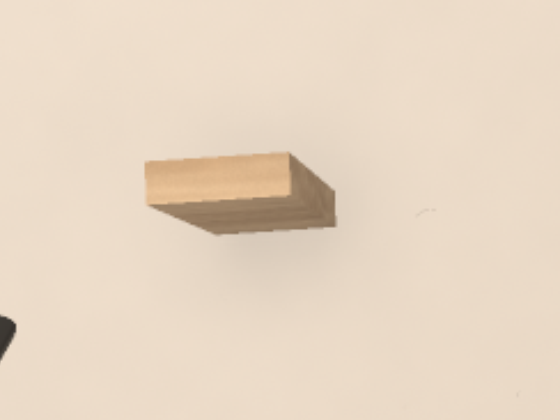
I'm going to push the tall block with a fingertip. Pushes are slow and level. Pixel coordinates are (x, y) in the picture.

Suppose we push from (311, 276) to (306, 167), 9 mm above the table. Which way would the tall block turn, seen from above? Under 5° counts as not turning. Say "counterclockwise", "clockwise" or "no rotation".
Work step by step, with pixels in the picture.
In the picture, it goes mostly up.
The center of mass is at (249, 197). Projected to the push's height, it's at (271, 210).
The push's line passes right of the center of mass.
Pushing up, right of the center of mass, turns it counterclockwise.
Answer: counterclockwise
